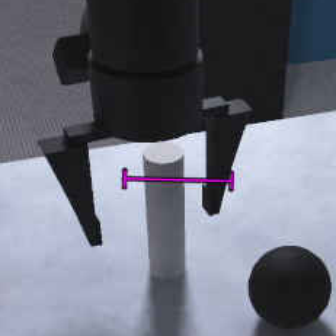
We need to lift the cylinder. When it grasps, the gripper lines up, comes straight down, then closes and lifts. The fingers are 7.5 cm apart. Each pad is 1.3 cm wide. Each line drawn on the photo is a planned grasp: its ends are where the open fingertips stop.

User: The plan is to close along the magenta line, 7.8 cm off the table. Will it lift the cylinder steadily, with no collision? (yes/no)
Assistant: yes
